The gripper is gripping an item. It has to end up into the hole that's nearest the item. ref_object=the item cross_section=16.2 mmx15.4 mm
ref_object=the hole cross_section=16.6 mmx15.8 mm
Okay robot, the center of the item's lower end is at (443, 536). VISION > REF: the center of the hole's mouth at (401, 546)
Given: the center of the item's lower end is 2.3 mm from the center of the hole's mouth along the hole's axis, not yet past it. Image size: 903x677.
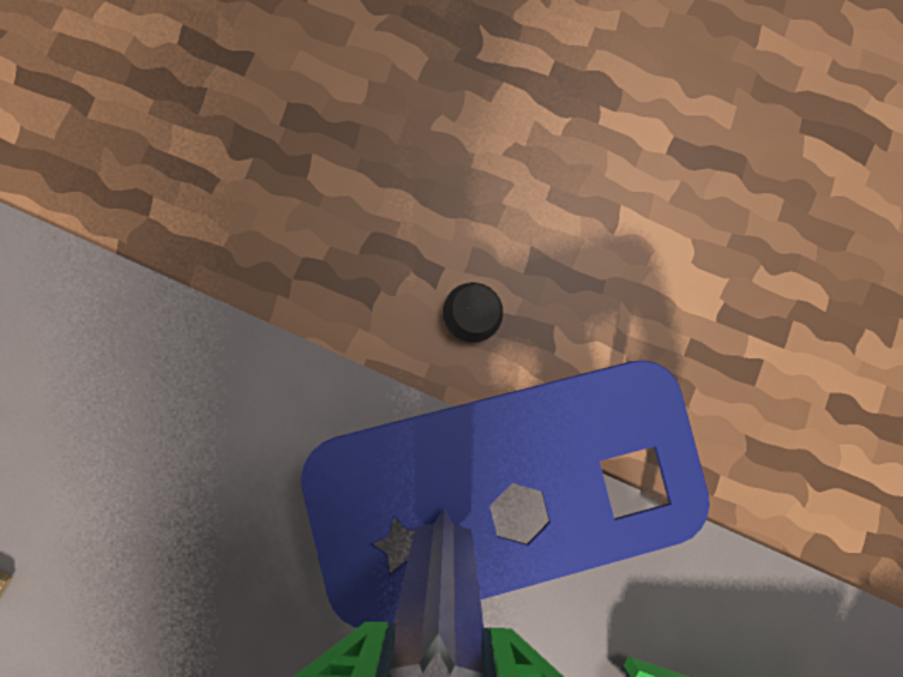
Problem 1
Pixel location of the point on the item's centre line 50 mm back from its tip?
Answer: (439, 603)
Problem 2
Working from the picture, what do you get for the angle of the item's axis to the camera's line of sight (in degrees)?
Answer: 15°
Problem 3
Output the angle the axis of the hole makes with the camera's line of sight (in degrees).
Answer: 15°
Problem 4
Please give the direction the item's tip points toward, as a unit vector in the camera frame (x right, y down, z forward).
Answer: [0.00, 0.04, 1.00]
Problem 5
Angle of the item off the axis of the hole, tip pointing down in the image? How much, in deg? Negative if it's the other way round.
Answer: -1
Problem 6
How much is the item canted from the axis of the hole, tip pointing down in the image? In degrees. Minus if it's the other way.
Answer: -1
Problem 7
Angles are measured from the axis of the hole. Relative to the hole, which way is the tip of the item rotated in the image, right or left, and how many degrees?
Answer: Right, 4 degrees
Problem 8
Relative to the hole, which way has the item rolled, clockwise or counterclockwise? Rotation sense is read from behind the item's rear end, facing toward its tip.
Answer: clockwise
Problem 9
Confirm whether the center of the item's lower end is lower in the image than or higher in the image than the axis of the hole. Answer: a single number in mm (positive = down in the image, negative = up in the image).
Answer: -3.4
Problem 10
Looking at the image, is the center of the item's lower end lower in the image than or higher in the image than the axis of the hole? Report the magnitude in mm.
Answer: higher, 3.4 mm
